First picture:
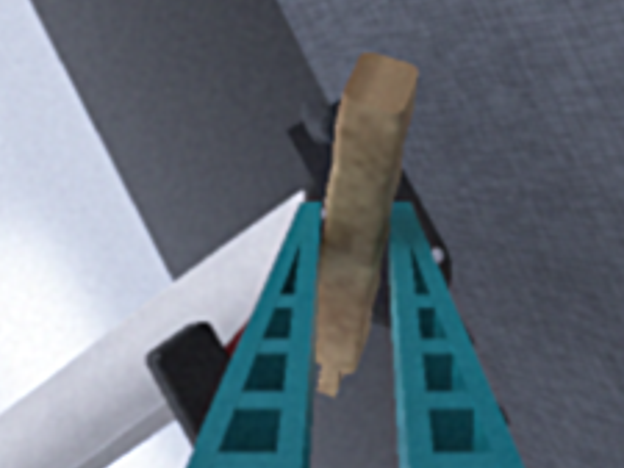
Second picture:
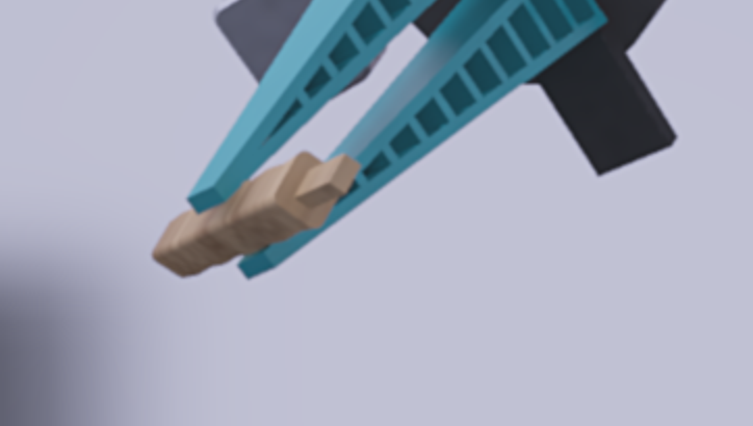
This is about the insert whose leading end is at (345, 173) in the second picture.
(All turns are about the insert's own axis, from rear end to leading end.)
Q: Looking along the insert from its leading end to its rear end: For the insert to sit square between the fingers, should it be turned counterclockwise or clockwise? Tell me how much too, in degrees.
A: clockwise, 18.4 degrees

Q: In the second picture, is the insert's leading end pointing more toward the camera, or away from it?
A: toward

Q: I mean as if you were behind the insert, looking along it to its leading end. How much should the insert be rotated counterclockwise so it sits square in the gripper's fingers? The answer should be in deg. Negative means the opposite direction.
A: 18.4

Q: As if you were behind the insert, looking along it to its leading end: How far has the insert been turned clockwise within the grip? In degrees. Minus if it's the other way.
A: 18.4

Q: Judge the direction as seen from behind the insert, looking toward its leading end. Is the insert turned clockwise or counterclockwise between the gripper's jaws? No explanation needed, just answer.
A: clockwise
